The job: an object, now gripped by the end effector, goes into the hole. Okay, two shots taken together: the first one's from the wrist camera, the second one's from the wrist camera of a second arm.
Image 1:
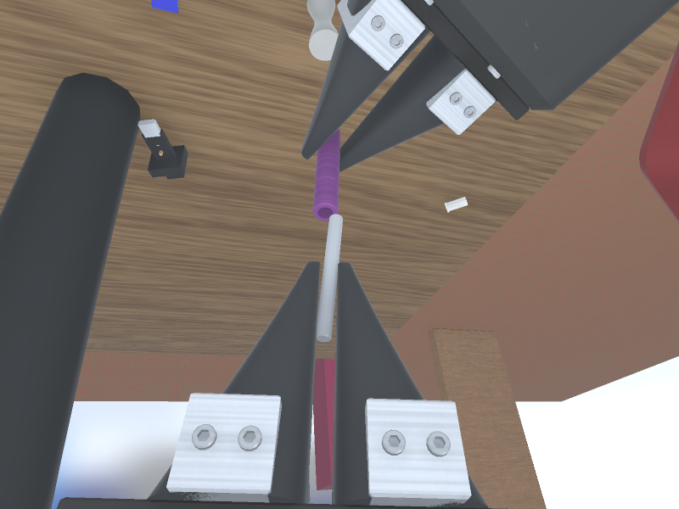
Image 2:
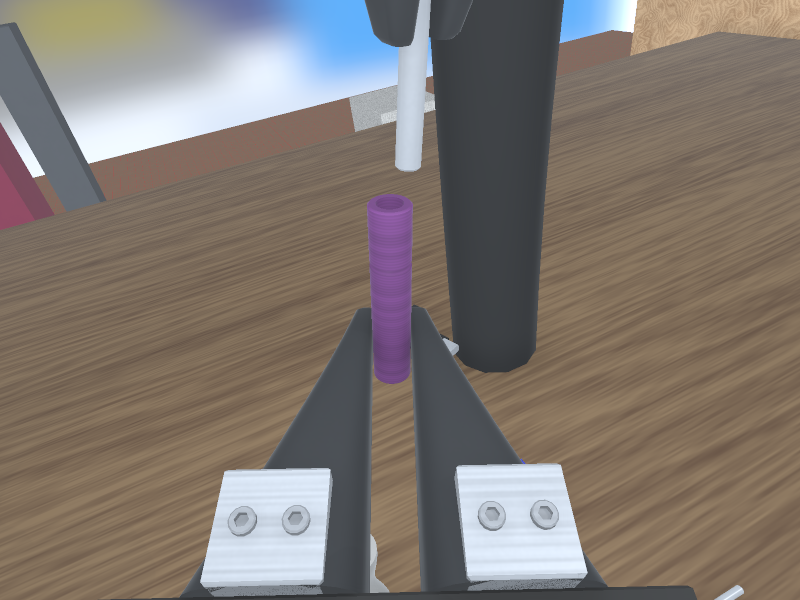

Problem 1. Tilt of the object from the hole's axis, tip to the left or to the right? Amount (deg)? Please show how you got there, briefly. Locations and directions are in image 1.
Tip at (336, 217)
30 mm back along its center line: (327, 297)
If it were straight, that would be at (334, 296)
The difference has a component of 6.3 px to the left
At about 3.57 px/mm, that's 6.3 / 3.57 = 1.8 mm
Its tail end leans asin(1.8 / 30) = 3° that way, so its tip points to the right
So: Right, 3°
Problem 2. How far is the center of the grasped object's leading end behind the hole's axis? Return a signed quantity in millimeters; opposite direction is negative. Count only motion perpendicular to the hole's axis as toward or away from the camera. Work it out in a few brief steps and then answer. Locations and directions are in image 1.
Image 1: tip at (336, 217), hole at (325, 213)
Image 2: tip at (407, 168), hole at (389, 203)
Let g be the gap along the axis, d the offset away from image 1's camera, and s the offset to the right in image 1
s ≈ 3.8 mm
In image 1 it looks 1.4 mm out along the axis: 0.73 g + 0.69 d - 0.01 s = 1.4
In image 2 it looks 3.2 mm across the axis (right is positive): -0.62 d - 0.78 s = 3.2
Solving: g = 11.4 mm, d = -9.9 mm
So: -9.9
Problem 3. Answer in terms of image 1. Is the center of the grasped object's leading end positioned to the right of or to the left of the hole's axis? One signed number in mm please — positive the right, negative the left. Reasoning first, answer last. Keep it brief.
Tip at (336, 217), hole at (325, 213)
Gap along the axis ≈ 11.2 mm
Pushed straight in, it lands at (337, 193)
Its miss has a component of 10.8 px to the right
Scale that way ≈ 2.88 px/mm
Offset = 10.8 / 2.88 = 3.8 mm
So: 3.8
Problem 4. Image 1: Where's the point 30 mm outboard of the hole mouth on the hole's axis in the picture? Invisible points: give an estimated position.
(321, 282)
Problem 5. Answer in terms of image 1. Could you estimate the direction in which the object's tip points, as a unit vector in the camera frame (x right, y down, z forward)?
[0.08, -0.79, 0.61]
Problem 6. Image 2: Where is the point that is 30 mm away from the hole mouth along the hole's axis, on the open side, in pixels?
(387, 34)
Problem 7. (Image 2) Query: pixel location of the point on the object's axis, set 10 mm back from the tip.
(410, 106)
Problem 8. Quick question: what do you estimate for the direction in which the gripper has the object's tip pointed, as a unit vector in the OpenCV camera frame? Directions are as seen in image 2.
[-0.04, 0.83, 0.55]
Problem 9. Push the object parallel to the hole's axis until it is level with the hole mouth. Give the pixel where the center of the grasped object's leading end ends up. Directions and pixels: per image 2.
(407, 226)
